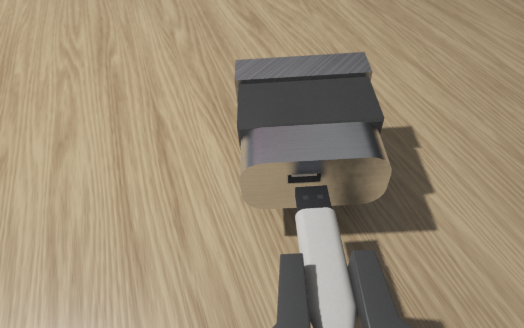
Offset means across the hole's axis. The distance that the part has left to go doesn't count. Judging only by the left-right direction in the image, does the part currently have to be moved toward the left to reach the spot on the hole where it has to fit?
Yes

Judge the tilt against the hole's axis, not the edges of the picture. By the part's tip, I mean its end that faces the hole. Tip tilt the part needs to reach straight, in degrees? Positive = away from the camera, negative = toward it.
-4°

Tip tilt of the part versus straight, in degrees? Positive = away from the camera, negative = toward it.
+4°

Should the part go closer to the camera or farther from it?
Closer

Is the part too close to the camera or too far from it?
Too far
